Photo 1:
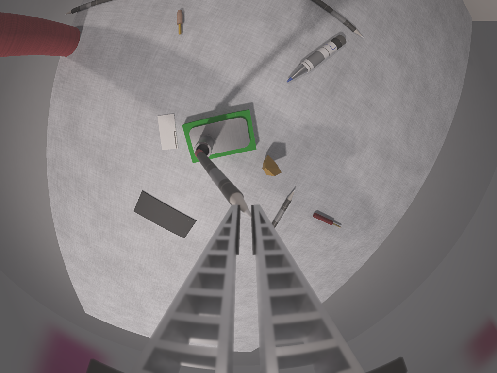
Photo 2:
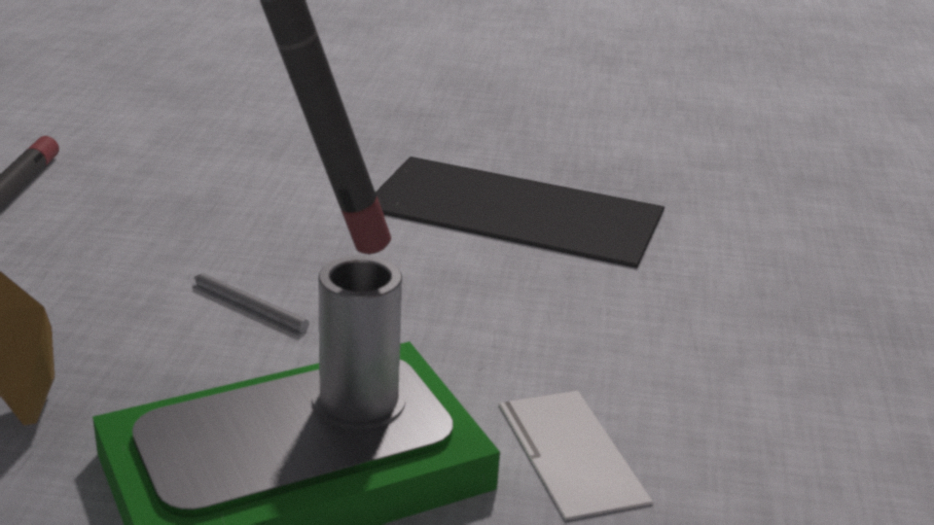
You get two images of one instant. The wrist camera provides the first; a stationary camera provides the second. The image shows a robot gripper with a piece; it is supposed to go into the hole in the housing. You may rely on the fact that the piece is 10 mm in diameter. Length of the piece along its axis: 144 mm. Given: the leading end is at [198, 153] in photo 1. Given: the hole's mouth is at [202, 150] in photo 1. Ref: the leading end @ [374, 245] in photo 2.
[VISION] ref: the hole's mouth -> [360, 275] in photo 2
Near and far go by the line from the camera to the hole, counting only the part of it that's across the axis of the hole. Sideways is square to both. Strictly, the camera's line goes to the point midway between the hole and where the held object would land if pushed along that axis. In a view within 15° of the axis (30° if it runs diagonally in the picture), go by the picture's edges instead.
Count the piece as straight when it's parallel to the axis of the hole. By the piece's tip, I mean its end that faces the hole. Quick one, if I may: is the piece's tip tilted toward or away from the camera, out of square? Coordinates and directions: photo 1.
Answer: Away
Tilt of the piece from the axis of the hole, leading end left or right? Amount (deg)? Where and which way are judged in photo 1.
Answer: 15.5° left
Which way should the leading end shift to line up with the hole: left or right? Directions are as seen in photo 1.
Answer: Right
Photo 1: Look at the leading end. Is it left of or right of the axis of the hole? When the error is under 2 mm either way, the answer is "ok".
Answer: Left
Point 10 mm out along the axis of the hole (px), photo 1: [201, 153]
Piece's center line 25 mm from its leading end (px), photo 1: [202, 158]
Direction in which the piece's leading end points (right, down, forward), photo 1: [-0.42, -0.38, 0.83]
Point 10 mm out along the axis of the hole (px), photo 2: [360, 242]
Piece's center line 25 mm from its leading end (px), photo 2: [345, 167]
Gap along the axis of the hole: 8.8 mm
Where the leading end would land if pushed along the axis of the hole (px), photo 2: [374, 273]
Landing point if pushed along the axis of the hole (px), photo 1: [199, 151]
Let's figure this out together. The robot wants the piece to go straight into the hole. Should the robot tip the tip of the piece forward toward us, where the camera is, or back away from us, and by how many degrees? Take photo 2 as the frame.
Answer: Forward toward us, 6.3 degrees.
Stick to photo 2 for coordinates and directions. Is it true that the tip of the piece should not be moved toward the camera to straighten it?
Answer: No
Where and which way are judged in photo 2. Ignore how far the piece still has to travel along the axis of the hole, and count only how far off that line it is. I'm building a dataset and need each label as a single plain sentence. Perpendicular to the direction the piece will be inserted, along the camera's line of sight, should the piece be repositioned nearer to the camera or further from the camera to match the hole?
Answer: It should be repositioned nearer to the camera.
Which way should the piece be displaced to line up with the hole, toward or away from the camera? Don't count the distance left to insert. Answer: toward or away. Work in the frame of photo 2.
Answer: toward
